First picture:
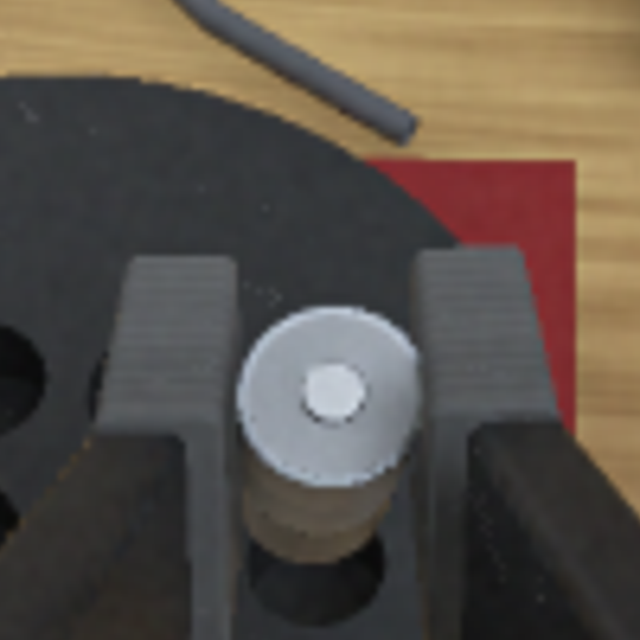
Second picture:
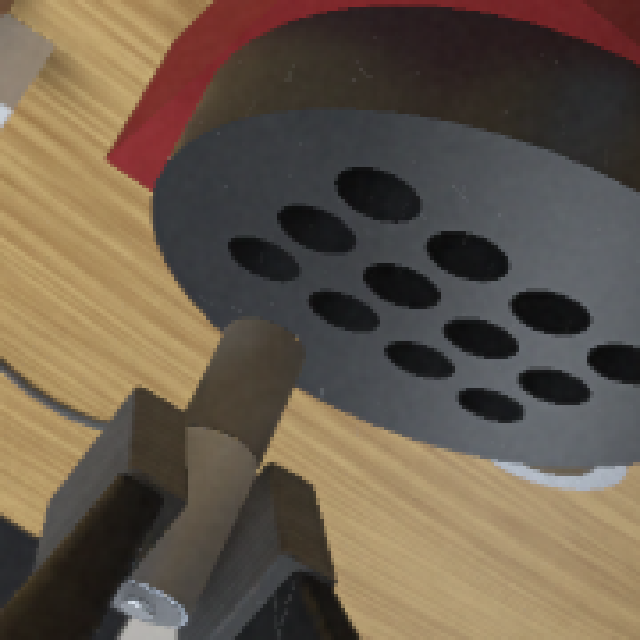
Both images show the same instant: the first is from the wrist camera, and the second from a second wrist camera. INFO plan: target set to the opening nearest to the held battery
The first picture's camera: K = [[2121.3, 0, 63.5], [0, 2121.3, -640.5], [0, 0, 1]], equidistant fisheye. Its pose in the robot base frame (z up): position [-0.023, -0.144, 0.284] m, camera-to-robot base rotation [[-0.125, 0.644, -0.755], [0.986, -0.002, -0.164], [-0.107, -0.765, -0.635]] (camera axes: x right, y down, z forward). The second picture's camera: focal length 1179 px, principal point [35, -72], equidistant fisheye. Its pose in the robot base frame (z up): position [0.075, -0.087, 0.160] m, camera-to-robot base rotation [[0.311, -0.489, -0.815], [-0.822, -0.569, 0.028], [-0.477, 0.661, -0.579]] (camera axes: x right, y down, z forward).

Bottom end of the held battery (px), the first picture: [312, 493]
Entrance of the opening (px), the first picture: [316, 563]
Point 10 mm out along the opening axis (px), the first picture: [315, 535]
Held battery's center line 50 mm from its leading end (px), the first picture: [333, 395]
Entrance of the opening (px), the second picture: [316, 230]
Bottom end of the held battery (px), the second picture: [265, 344]
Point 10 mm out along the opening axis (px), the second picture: [295, 277]
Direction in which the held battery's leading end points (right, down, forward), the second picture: [0.46, -0.53, 0.71]
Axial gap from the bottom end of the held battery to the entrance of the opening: 23.5 mm
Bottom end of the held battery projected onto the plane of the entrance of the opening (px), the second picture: [317, 230]
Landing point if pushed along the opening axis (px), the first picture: [314, 564]
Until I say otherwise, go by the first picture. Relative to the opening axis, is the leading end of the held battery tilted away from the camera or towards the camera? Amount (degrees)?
Away, 11°
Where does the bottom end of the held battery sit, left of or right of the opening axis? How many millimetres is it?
Left, 0.2 mm
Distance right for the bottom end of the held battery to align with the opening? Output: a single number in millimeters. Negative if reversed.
0.2
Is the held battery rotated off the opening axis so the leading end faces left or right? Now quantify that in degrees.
Left, 2°
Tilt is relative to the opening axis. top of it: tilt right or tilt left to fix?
left
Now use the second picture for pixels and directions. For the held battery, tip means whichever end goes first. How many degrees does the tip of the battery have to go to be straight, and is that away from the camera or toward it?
11°, toward the camera
